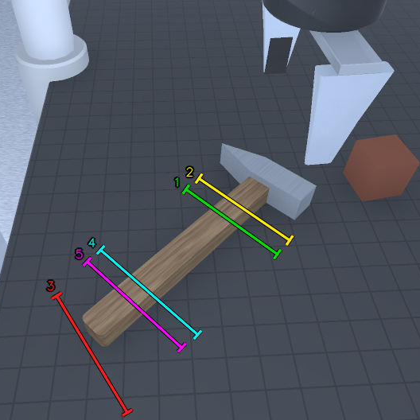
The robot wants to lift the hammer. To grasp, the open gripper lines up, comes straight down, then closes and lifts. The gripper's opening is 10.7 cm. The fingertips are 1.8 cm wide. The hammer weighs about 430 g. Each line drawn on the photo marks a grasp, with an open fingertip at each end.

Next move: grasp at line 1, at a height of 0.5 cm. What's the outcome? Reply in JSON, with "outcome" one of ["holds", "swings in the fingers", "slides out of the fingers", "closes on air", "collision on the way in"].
{"outcome": "holds"}
